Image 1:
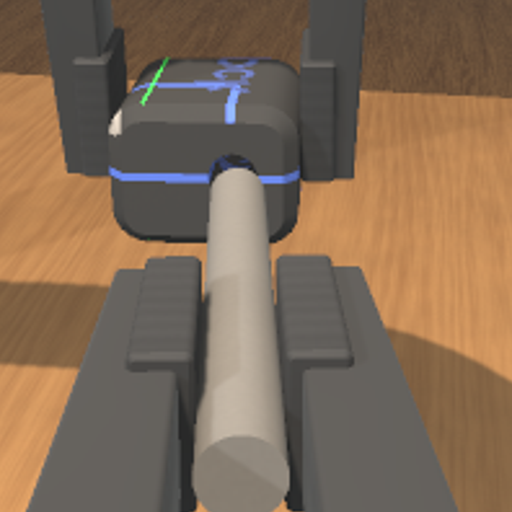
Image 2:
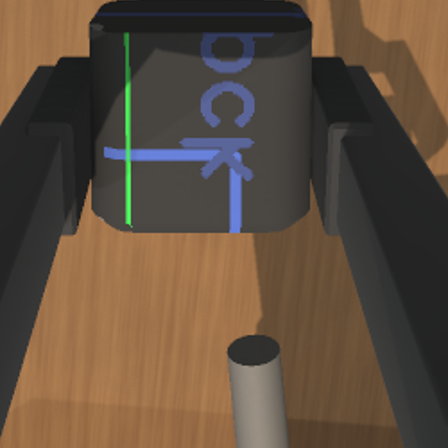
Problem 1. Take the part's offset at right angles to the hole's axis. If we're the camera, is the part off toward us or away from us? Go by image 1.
toward us
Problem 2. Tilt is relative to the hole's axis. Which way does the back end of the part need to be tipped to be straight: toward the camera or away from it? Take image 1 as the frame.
The back end needs to be tipped away from the camera.
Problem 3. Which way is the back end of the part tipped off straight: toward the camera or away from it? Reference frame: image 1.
The back end is tipped toward the camera.
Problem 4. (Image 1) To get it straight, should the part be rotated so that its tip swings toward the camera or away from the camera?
Toward the camera
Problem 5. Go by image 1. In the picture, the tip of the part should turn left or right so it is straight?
right
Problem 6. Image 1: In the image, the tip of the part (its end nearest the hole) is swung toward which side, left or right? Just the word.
left
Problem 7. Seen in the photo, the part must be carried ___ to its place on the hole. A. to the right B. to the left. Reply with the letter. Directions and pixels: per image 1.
B
